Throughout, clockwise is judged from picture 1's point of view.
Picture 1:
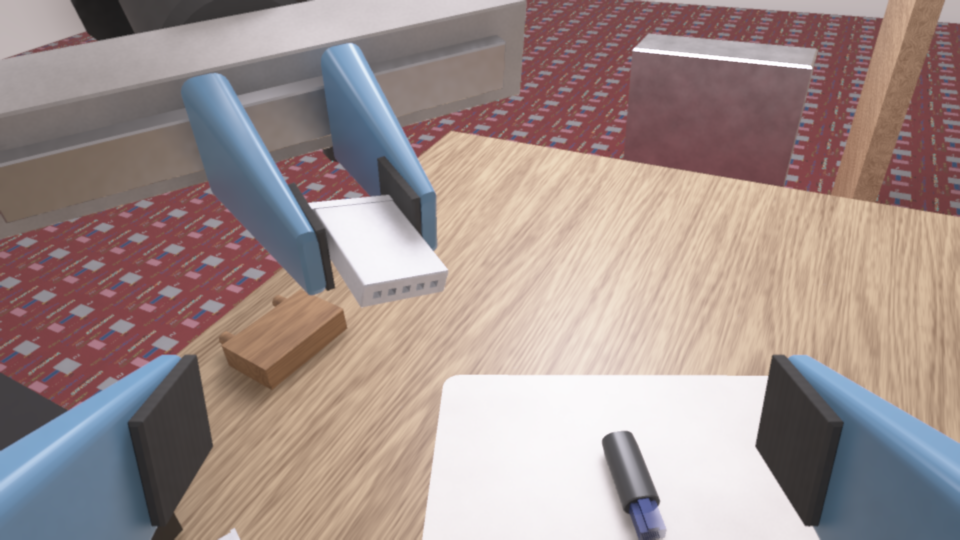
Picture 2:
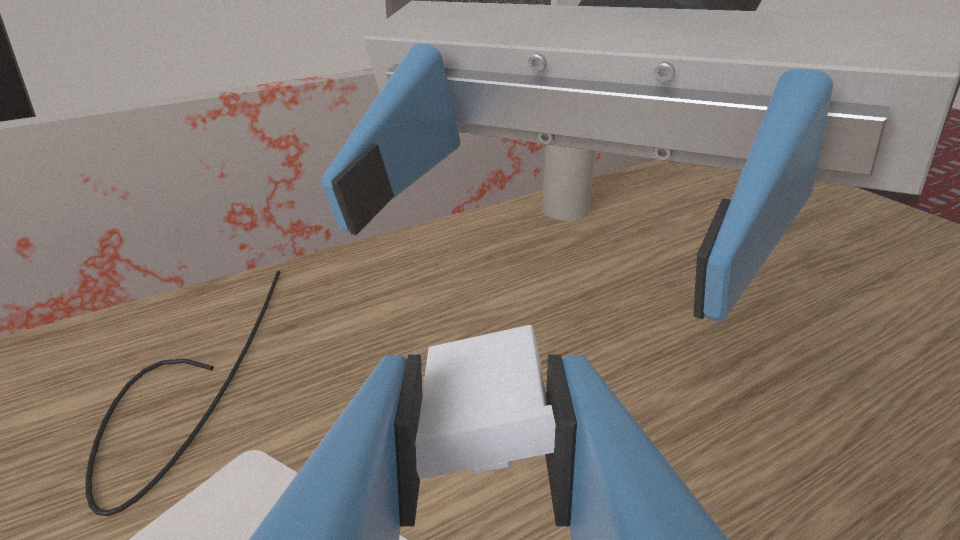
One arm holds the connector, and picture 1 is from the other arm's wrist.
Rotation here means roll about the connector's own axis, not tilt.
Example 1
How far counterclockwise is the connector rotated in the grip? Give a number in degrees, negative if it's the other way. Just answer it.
-14
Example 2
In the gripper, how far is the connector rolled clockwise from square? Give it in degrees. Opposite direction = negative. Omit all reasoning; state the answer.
14
